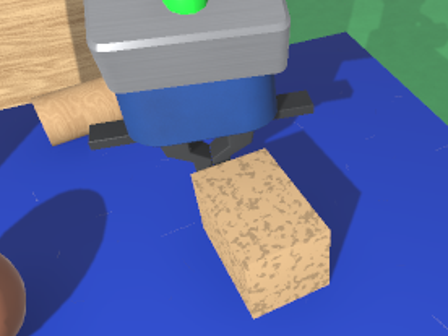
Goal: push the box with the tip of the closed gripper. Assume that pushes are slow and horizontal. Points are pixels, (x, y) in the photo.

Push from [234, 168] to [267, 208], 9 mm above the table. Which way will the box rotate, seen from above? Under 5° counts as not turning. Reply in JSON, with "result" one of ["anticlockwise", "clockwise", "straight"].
{"result": "clockwise"}

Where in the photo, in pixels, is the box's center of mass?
[259, 228]
